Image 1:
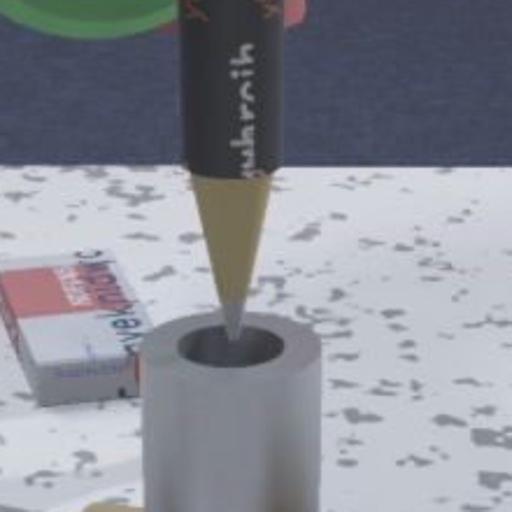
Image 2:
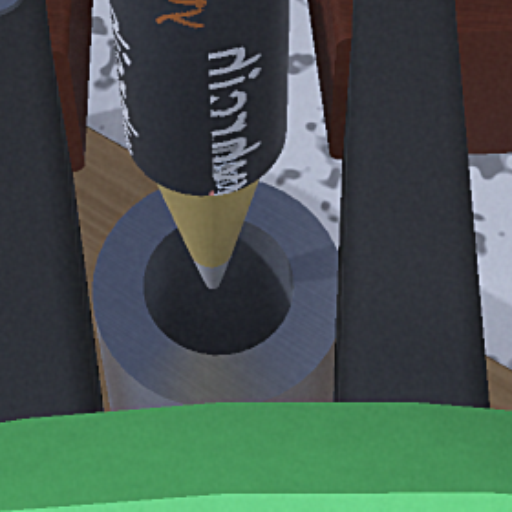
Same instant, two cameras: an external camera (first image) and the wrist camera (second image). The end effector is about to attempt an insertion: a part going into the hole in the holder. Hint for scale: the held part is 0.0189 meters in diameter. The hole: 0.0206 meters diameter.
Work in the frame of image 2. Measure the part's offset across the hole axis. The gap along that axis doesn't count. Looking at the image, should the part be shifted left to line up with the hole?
No
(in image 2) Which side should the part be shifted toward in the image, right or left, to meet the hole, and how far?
Right, 1 mm
